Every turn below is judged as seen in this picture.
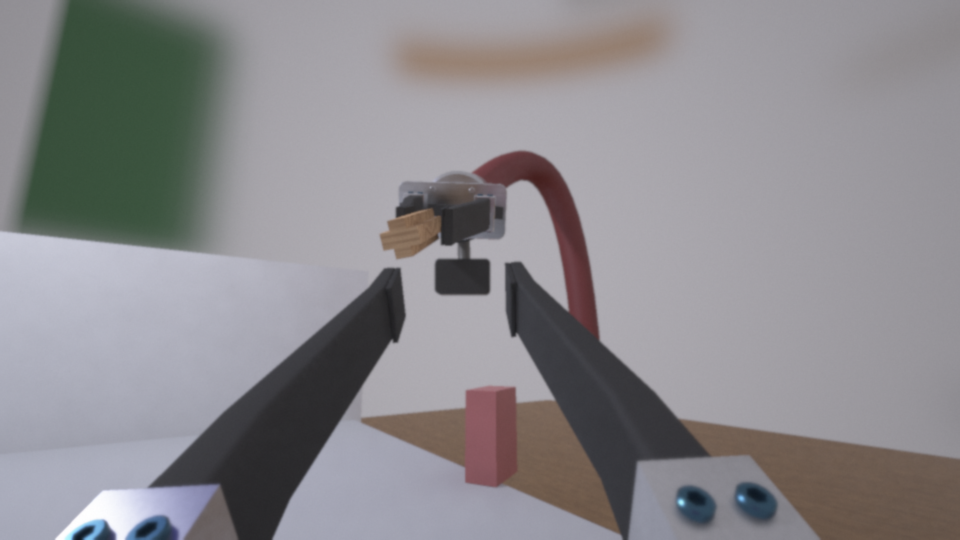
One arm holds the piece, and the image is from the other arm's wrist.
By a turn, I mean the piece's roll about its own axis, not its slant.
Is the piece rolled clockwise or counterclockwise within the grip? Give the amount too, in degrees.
13° counterclockwise
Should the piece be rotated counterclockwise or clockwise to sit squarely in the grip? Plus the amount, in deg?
13° clockwise
